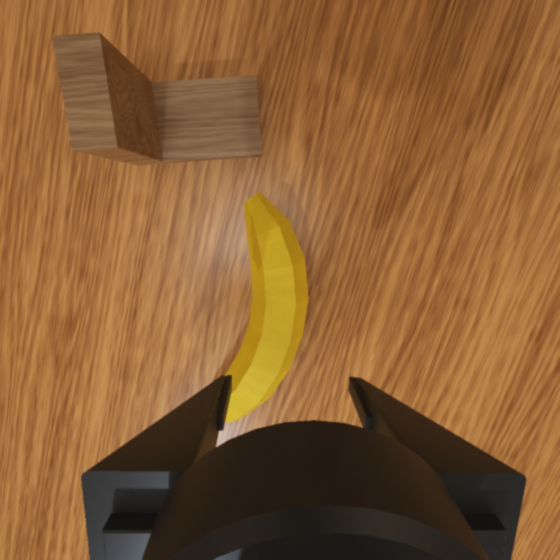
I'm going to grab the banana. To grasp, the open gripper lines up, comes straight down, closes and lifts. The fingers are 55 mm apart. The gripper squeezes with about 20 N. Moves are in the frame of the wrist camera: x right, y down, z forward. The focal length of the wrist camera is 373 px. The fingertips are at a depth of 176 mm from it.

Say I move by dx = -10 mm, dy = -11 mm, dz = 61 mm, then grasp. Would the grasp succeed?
Yes.

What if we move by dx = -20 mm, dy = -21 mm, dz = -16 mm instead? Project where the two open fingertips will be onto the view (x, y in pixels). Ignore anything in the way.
(180, 341) and (308, 343)
